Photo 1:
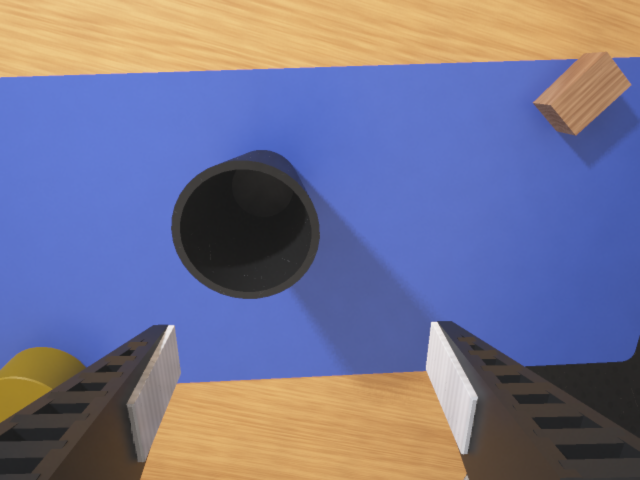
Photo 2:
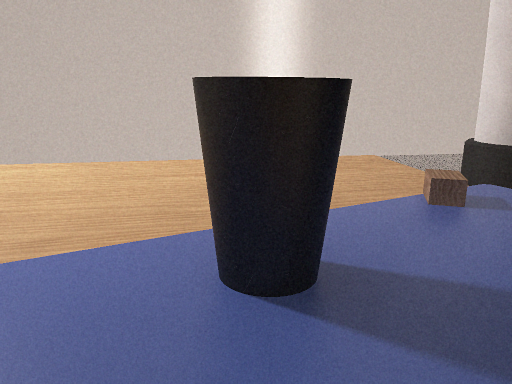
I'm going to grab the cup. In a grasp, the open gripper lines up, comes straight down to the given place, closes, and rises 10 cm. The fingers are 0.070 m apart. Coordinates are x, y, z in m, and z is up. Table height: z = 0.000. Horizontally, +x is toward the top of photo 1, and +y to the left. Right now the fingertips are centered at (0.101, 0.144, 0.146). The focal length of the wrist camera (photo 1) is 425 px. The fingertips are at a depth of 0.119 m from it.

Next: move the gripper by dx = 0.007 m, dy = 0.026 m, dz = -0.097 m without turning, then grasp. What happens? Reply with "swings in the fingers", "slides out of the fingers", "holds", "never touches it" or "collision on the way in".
holds

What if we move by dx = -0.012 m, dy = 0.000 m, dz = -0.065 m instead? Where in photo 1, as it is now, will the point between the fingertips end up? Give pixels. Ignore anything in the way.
(304, 282)

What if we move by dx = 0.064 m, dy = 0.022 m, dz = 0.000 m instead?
(201, 110)

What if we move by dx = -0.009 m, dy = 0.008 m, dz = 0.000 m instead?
(276, 373)

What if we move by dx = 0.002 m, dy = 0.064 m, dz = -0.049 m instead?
(135, 268)
